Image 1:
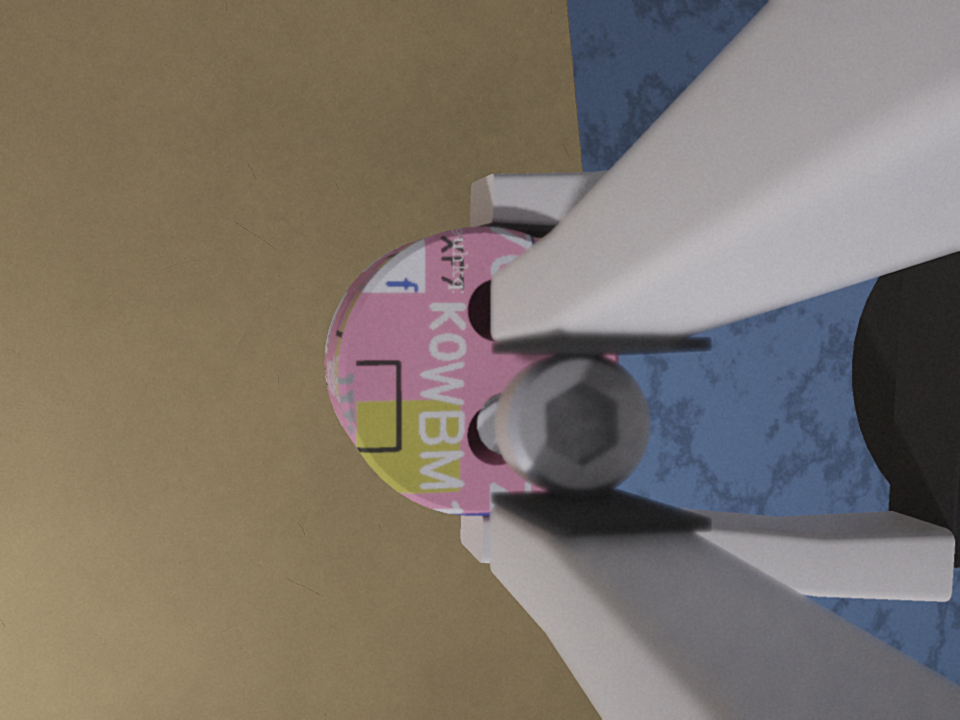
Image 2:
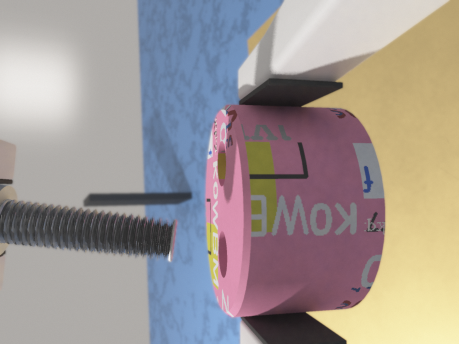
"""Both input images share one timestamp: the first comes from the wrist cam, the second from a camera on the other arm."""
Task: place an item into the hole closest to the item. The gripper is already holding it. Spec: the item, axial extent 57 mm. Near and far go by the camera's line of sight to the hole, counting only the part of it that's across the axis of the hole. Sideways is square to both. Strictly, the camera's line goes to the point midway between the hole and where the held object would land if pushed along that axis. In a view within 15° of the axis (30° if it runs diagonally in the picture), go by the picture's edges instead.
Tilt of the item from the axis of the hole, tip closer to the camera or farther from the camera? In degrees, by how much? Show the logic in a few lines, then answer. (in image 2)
Tip at [174, 240]
30 mm back along its center line: [62, 227]
If it were straight, that would be at [58, 244]
The difference has a component of 1.8 px farther from the camera
At about 0.67 px/mm, that's 1.8 / 0.67 = 2.7 mm
Its tail end leans asin(2.7 / 30) = 5° that way, so its tip points closer to the camera
So: closer, 5 deg
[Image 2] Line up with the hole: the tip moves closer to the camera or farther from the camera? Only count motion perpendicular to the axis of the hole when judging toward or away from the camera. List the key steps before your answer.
Image 2: tip at [174, 240], hole at [222, 254]
Image 1: tip at [507, 423], hole at [497, 434]
Let g be the gap along the axis, d the offset away from image 2's camera, and s the offset downward in image 2
s ≈ -4.1 mm
In image 2 it looks 12.9 mm out along the axis: 0.98 g + 0.18 d = 12.9
In image 1 it looks 0.6 mm out along the axis: 0.3 g - 0.76 d + 0.57 s = 0.6
Solving: g = 12.9 mm, d = 1.2 mm
So: closer
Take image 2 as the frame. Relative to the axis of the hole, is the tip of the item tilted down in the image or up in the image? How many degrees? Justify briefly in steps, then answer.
Tip at [174, 240]
30 mm back along its center line: [62, 227]
If it were straight, that would be at [58, 244]
The difference has a component of 17.2 px up in the image
At about 3.85 px/mm, that's 17.2 / 3.85 = 4.5 mm
Its tail end leans asin(4.5 / 30) = 9° that way, so its tip points down in the image
So: down, 9 deg
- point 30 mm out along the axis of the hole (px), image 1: [543, 460]
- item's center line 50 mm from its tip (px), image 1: [569, 423]
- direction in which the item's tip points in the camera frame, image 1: [-0.14, 0.07, 0.99]
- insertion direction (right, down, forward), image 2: [0.98, 0.00, 0.21]
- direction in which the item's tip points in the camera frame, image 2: [0.99, 0.13, 0.09]
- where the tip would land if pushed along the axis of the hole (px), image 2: [221, 238]
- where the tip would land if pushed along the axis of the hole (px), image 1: [490, 414]
